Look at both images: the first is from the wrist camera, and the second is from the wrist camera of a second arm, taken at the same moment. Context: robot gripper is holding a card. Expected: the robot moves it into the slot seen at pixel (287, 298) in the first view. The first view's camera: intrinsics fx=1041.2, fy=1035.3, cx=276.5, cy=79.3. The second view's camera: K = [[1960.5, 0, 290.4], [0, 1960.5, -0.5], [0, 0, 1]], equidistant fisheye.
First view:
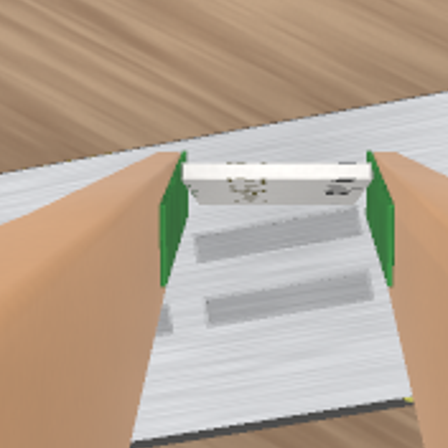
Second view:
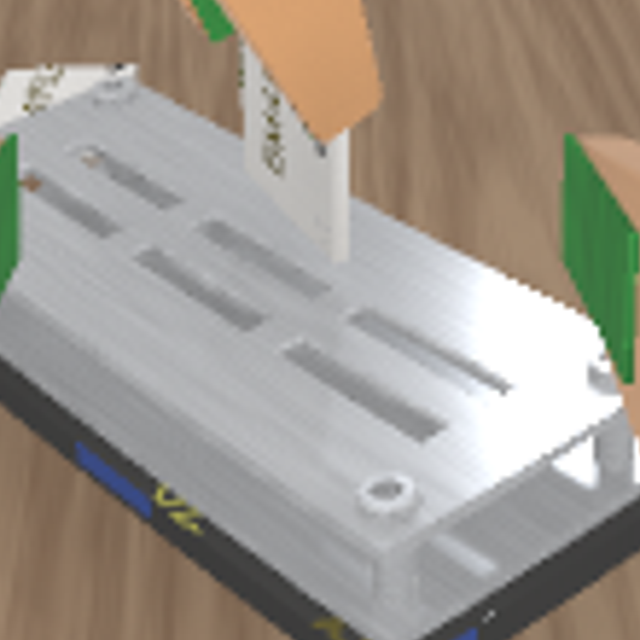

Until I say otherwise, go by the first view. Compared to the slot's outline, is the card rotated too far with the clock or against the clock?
with

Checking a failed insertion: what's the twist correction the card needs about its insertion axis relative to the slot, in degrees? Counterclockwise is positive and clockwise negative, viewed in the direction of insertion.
9°

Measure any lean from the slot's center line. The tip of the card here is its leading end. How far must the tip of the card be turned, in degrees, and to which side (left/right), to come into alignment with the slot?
7 degrees, right

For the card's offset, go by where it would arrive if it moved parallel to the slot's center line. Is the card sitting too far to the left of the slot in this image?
Yes

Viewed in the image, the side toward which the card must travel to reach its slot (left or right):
Right

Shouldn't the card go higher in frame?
No

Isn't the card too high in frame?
Yes

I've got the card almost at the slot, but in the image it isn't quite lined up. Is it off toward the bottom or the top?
top
